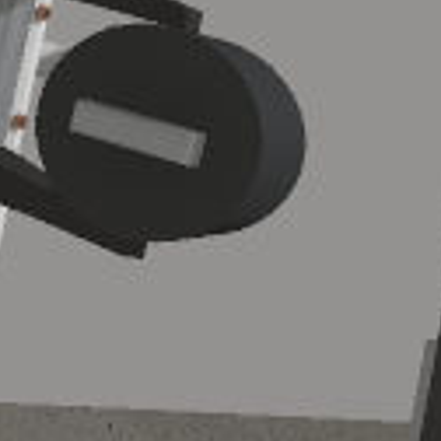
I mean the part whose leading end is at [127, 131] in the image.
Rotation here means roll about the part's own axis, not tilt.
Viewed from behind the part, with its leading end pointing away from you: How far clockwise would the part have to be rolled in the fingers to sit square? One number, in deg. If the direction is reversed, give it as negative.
0
